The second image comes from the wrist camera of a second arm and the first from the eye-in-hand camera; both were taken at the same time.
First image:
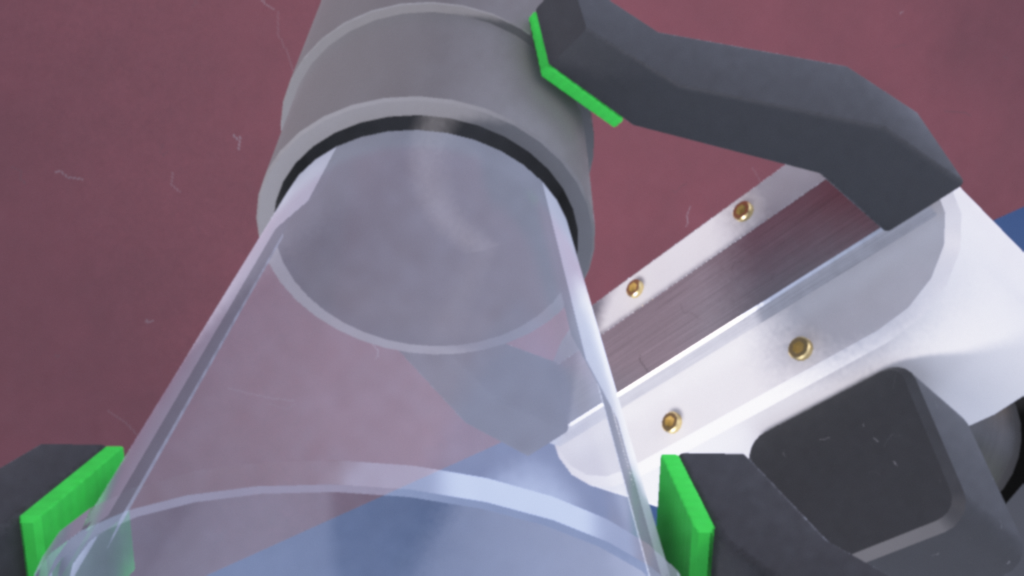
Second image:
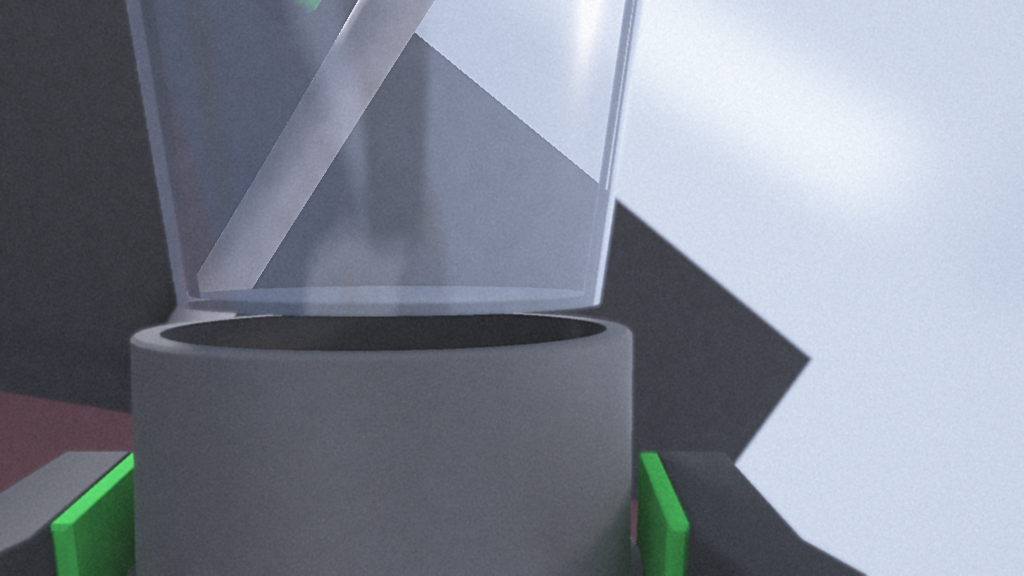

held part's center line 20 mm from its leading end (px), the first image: (413, 354)
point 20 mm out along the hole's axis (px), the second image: (390, 141)
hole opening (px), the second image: (392, 326)
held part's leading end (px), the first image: (425, 254)
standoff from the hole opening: 2.7 mm
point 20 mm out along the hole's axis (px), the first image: (415, 342)
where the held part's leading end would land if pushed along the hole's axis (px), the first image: (427, 243)
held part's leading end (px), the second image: (396, 301)

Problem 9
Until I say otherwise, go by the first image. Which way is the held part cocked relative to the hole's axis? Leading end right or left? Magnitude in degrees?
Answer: 0°

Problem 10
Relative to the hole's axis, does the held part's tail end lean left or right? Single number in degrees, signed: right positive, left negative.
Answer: 0

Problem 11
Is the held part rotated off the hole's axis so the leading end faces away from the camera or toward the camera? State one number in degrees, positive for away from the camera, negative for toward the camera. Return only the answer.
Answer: 0
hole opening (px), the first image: (427, 246)

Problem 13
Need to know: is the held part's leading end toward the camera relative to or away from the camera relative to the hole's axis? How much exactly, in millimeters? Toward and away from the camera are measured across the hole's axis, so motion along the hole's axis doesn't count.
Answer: 0.6 mm toward

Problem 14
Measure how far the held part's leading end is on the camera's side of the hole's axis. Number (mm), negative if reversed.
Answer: 0.6
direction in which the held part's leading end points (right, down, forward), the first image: [0.01, -0.71, 0.71]
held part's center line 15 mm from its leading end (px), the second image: (395, 163)
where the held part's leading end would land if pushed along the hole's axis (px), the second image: (396, 325)
